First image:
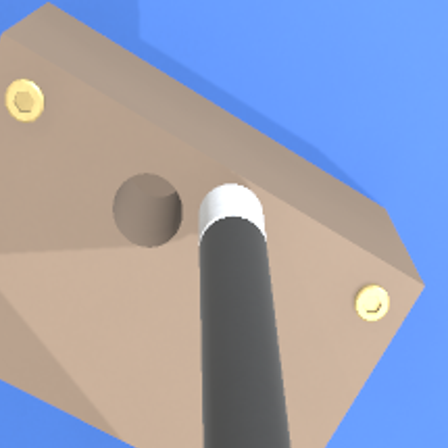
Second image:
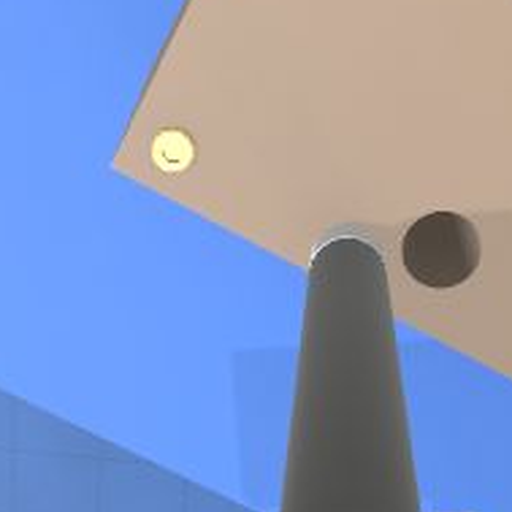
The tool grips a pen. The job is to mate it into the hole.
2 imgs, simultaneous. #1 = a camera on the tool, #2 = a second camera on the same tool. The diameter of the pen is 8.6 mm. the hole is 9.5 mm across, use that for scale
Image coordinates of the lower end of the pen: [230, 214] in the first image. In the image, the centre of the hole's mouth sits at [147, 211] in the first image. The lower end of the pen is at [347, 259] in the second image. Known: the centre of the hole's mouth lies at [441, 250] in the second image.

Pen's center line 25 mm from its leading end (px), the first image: [236, 296]
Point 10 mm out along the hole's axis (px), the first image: [144, 228]
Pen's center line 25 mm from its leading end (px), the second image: [347, 301]
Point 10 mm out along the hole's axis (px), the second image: [447, 278]
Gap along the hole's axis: 3 mm
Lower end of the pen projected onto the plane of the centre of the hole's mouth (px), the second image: [346, 251]
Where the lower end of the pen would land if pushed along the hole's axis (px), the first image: [230, 209]

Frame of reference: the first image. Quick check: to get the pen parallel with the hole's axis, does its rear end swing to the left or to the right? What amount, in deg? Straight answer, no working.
1 degree left

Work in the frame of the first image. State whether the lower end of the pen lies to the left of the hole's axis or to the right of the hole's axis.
Right

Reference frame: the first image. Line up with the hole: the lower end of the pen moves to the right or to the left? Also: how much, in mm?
11 mm left

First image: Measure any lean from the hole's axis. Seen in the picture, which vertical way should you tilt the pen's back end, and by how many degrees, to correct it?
Up, 9°

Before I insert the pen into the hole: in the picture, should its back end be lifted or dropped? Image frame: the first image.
Lifted

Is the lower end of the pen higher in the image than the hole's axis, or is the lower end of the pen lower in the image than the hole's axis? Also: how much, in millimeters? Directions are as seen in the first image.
0 mm

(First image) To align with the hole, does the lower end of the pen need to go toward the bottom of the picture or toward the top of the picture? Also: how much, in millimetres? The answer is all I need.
0 mm

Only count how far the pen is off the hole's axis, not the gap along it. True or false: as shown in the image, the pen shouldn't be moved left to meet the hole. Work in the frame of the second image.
True

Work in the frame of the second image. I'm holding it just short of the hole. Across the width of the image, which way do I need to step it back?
To the right.

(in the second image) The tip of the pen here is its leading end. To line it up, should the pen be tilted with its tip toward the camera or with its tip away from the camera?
Tilt it 9° with its tip toward the camera.
